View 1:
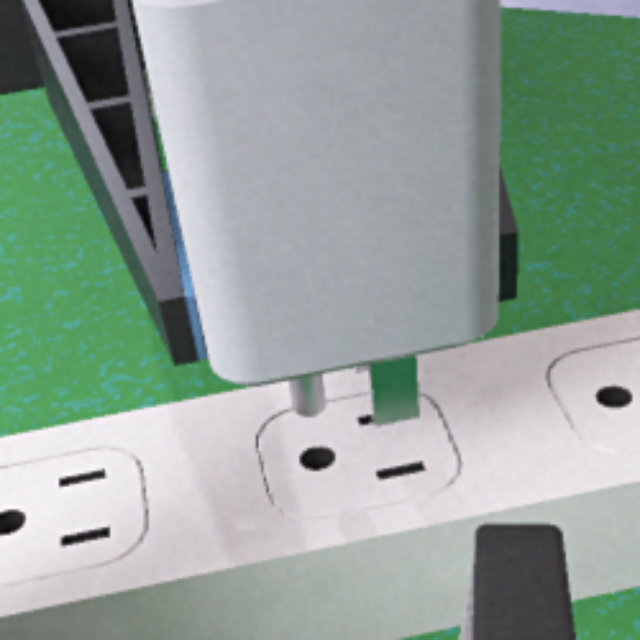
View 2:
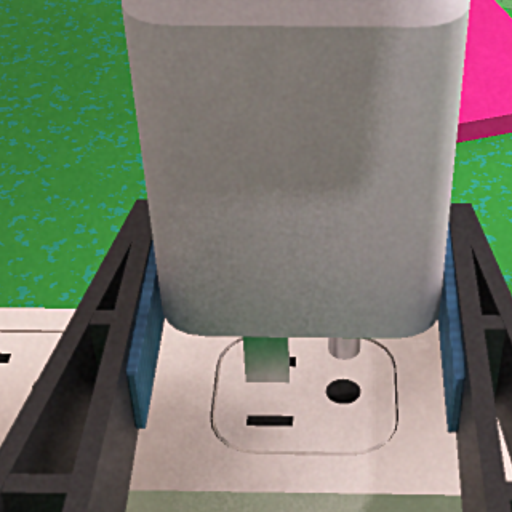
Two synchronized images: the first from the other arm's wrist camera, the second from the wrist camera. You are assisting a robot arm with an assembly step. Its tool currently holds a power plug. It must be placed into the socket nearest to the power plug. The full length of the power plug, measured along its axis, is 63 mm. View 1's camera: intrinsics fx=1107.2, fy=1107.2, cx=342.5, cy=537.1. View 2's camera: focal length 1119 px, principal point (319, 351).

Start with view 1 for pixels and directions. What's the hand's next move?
It's lined up and straight, so push it straight in.
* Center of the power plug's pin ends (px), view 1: (350, 400)
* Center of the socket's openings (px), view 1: (356, 450)
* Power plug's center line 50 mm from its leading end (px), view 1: (311, 39)
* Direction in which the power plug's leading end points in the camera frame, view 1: [0.09, 0.71, 0.70]
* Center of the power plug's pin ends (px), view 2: (304, 350)
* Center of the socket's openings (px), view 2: (305, 390)
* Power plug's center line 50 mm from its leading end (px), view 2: (299, 44)
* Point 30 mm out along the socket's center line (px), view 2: (303, 236)
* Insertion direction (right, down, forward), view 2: [0.00, 0.72, 0.69]
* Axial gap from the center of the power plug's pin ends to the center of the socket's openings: 9.0 mm
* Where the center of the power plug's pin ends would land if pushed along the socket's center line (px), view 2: (305, 392)
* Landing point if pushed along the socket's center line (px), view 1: (356, 448)
